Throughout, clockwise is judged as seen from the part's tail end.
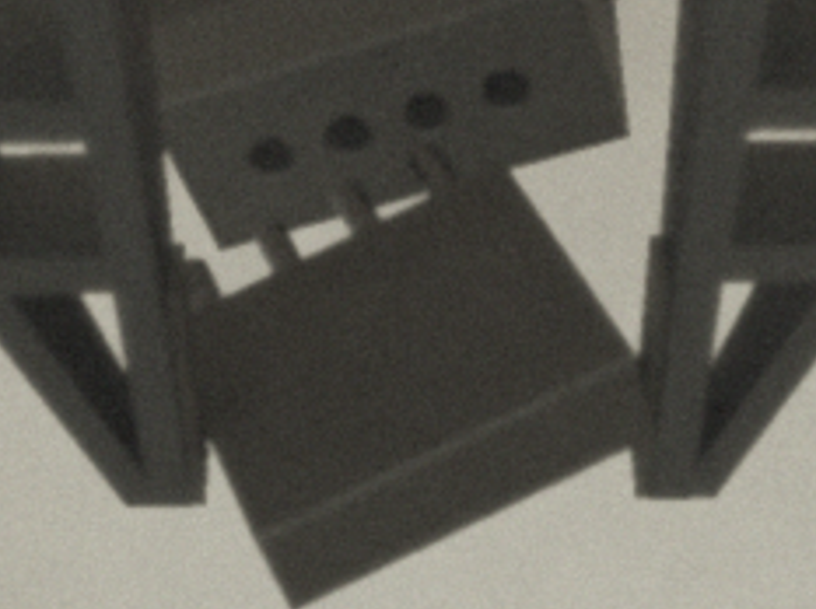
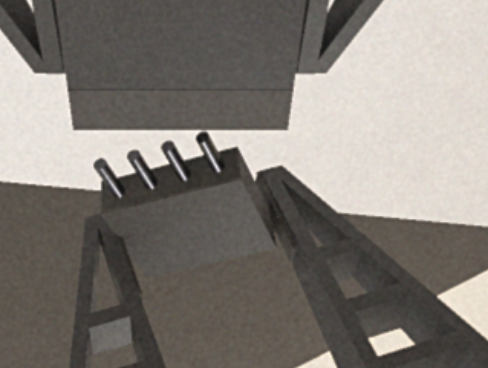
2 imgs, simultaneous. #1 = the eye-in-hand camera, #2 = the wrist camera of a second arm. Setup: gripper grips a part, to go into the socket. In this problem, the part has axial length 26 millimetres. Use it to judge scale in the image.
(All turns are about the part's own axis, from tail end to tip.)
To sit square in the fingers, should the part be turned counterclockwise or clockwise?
Clockwise

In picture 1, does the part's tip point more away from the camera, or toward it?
Away

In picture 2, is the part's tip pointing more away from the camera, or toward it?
Toward
